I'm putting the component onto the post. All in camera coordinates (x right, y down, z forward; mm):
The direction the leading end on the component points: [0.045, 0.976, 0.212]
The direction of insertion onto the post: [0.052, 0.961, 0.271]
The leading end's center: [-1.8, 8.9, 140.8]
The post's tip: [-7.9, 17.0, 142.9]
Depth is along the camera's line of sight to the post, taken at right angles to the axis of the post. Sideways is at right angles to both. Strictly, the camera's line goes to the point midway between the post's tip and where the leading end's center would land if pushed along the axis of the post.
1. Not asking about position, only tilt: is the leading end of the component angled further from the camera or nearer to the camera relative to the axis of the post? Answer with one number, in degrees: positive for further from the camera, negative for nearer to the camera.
-3
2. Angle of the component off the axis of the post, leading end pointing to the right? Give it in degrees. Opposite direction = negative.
-1
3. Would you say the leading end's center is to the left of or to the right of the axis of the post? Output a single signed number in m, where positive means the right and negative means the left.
+0.007
